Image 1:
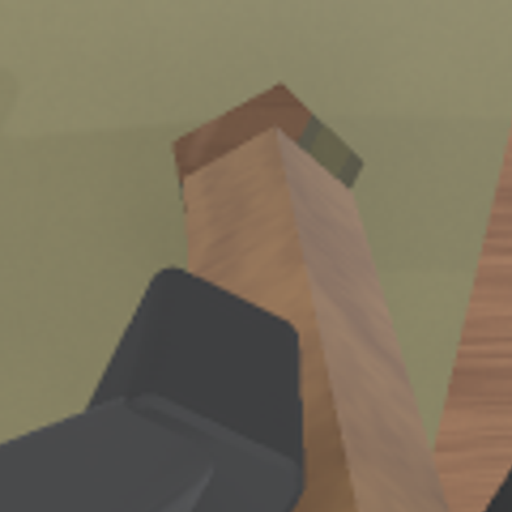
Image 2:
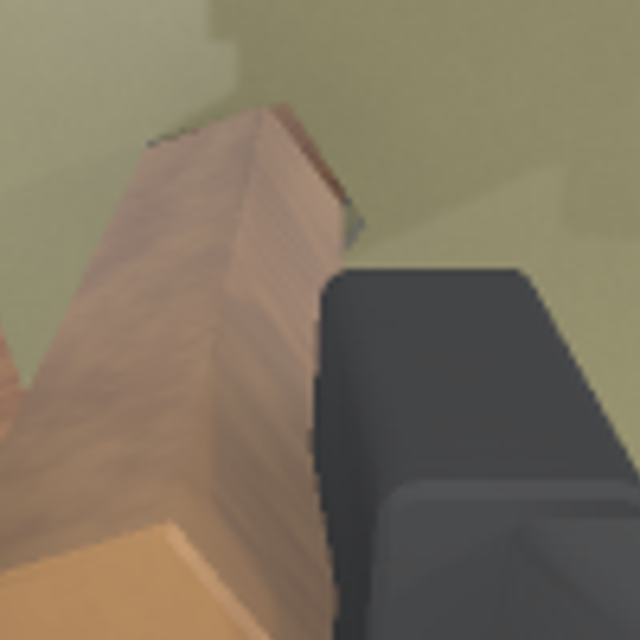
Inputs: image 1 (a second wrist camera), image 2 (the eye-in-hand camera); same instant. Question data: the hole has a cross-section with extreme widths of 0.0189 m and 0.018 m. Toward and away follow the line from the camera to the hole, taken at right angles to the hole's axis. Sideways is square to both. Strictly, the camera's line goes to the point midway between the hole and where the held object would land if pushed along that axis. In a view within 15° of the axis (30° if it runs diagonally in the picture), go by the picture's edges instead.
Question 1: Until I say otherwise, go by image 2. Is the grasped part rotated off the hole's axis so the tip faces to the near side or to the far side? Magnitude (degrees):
far side, 5 degrees

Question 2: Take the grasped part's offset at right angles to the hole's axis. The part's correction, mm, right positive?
1.1 mm

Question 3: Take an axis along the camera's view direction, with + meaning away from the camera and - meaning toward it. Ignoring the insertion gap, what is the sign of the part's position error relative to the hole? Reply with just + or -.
-

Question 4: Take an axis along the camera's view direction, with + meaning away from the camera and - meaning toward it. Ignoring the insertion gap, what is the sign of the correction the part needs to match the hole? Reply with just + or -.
+

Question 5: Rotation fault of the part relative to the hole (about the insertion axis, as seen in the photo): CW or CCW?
CCW

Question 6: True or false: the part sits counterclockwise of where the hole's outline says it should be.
True.

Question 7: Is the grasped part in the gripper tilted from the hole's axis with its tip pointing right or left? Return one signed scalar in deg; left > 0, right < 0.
3
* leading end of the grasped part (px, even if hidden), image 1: [264, 210]
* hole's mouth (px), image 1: [264, 183]
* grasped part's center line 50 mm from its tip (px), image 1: [311, 475]
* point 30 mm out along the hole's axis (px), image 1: [324, 308]
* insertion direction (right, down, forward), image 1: [-0.15, -0.49, 0.86]
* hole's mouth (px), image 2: [244, 218]
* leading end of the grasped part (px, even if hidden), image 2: [235, 207]
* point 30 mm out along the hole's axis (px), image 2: [182, 359]
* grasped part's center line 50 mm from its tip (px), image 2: [179, 438]
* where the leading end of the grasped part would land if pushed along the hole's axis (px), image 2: [239, 197]
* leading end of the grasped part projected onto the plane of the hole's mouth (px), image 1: [260, 200]
